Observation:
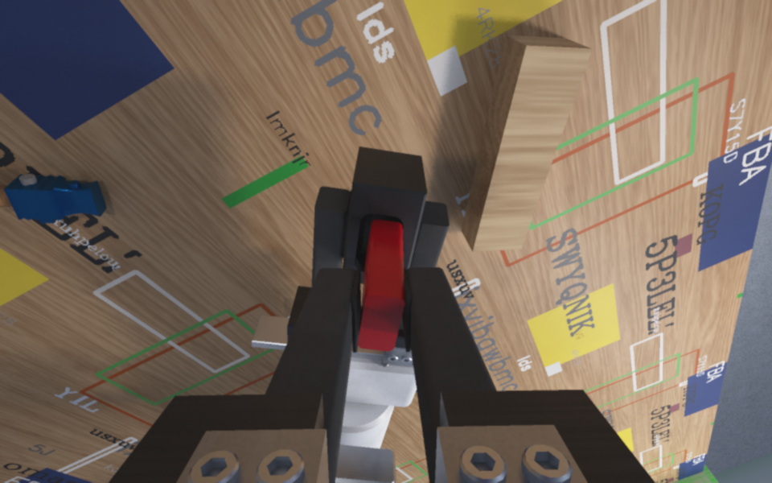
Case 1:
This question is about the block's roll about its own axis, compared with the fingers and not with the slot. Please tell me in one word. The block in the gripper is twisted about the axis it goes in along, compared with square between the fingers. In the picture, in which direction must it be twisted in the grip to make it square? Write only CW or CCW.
CCW
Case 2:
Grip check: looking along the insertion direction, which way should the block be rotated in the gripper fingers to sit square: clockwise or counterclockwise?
Counterclockwise
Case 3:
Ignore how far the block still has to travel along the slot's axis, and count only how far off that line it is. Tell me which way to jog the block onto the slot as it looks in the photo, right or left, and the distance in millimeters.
Left, 2.0 millimeters
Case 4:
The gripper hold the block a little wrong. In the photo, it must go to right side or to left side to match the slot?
Left side
